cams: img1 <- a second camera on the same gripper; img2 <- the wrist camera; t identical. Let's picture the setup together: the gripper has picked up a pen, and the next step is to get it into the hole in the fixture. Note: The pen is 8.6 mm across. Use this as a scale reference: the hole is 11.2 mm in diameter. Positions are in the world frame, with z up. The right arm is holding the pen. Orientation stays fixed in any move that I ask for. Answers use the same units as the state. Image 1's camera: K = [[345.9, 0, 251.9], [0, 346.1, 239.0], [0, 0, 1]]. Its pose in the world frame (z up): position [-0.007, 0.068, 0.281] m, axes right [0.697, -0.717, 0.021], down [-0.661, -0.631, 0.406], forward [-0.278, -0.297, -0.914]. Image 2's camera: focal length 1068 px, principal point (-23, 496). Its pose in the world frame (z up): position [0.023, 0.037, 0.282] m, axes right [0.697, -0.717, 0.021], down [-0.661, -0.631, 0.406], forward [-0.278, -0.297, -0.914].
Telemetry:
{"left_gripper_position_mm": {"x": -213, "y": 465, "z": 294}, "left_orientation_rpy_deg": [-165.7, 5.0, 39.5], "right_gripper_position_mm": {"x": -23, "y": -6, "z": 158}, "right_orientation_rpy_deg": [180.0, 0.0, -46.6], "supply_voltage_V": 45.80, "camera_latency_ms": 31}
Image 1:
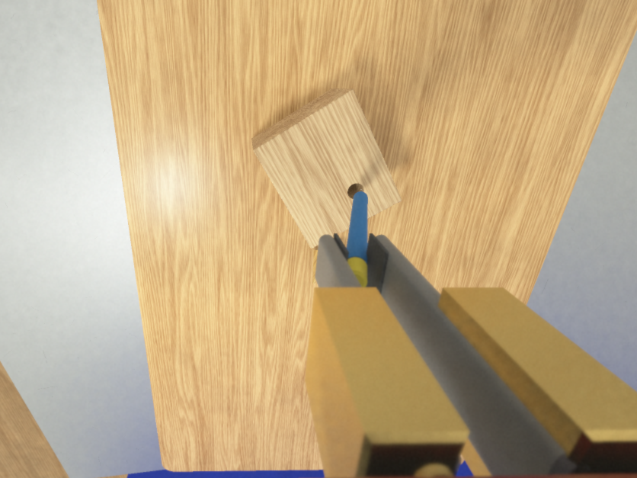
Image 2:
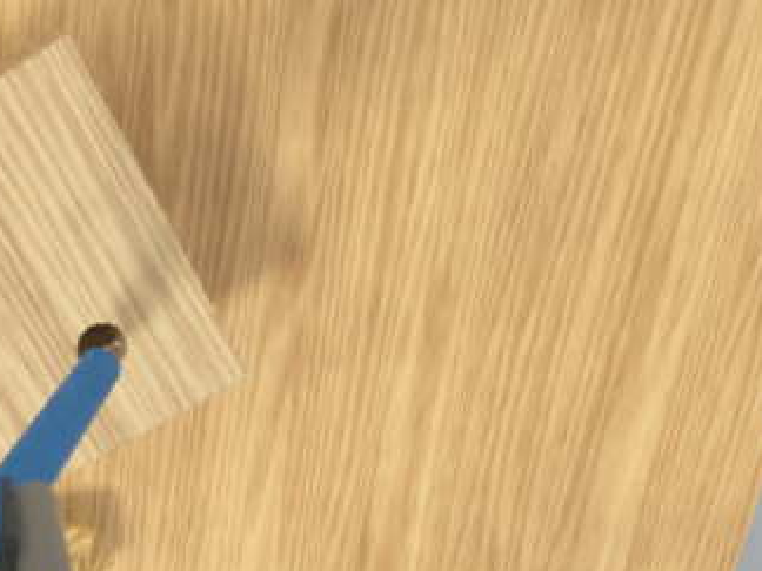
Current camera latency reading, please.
31 ms
